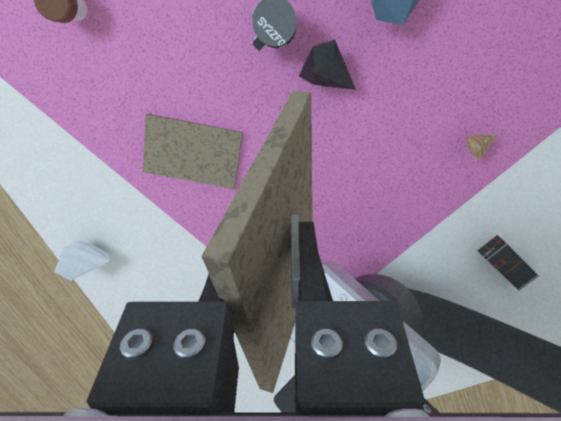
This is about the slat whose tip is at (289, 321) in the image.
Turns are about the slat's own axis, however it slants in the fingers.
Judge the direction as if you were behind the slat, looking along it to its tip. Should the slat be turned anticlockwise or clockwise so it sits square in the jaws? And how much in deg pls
Anticlockwise, 18 degrees
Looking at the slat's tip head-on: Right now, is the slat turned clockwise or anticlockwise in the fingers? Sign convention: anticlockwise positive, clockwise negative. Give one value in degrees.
18
